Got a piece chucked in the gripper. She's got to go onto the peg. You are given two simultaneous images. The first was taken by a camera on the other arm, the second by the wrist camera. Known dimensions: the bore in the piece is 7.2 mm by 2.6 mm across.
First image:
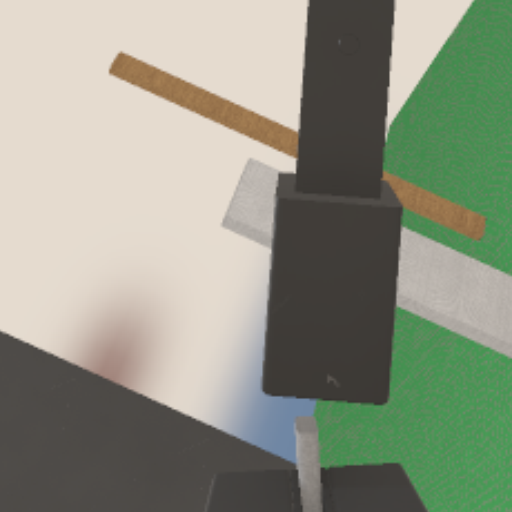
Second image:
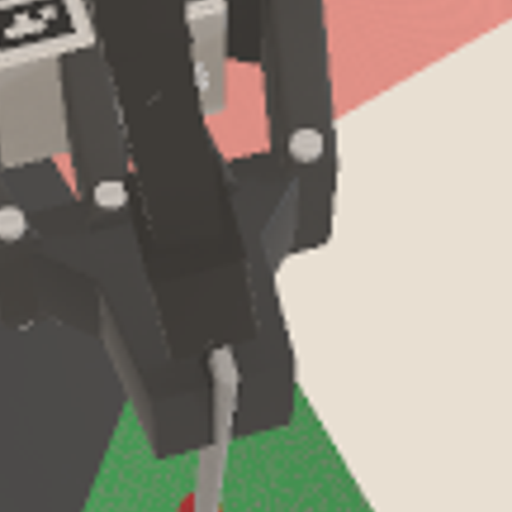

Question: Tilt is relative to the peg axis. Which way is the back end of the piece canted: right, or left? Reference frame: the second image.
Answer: It's canted left.
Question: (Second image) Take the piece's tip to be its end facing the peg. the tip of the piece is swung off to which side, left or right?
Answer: right
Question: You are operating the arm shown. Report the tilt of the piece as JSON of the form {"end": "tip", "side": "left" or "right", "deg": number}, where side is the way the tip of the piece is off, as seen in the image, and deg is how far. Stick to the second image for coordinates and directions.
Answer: {"end": "tip", "side": "right", "deg": 9}
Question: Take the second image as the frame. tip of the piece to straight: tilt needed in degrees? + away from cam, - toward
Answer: +5°
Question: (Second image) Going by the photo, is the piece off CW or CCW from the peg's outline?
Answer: It's off 3° CW.
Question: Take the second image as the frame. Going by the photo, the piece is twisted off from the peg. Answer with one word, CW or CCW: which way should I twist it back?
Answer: CCW
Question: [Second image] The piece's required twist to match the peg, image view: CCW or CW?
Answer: CCW
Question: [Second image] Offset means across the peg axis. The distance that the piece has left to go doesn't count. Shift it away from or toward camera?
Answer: Toward
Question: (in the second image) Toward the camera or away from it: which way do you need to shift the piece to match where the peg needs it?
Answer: Toward
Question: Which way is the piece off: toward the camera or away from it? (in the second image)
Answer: Away from the camera, 5 mm.
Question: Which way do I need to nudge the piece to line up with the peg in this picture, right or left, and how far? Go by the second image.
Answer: Right, 4 mm
